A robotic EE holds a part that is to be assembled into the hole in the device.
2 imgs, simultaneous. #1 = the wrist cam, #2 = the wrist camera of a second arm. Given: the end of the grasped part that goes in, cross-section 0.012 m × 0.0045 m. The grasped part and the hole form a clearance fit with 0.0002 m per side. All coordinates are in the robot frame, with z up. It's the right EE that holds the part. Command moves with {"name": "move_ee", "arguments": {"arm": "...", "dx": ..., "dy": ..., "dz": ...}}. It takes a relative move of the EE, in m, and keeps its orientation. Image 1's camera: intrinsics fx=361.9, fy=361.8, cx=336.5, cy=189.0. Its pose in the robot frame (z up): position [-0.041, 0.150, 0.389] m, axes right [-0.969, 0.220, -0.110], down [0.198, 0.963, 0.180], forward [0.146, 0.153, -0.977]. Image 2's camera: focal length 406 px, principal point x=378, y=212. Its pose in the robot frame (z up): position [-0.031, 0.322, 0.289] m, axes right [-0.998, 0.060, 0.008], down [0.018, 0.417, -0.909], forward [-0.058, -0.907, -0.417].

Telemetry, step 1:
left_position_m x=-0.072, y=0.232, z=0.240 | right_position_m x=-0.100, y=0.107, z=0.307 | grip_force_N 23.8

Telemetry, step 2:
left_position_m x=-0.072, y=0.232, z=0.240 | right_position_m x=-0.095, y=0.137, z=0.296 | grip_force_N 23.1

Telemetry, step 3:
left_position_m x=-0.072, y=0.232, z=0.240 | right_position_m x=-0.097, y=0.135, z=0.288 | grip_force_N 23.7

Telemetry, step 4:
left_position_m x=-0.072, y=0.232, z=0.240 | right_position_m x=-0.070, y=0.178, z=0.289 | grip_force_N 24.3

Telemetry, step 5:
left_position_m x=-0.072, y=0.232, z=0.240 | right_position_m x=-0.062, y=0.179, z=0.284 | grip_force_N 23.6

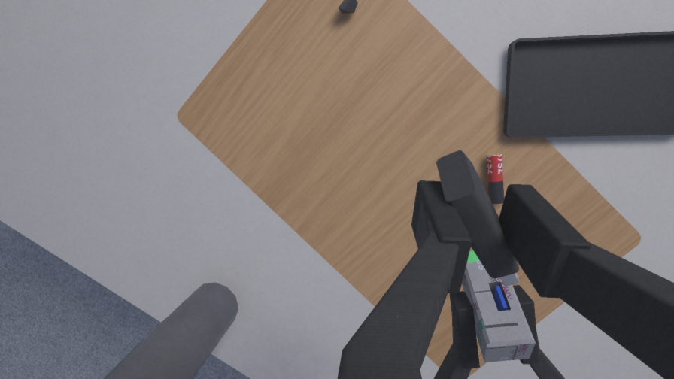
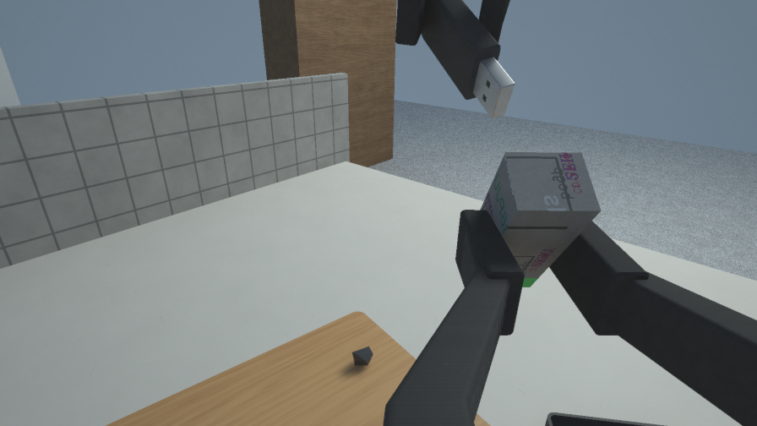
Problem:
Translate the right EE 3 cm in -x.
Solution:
{"name": "move_ee", "arguments": {"arm": "right", "dx": -0.030, "dy": 0.000, "dz": 0.000}}
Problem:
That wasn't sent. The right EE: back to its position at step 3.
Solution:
{"name": "move_ee", "arguments": {"arm": "right", "dx": -0.035, "dy": -0.044, "dz": 0.004}}
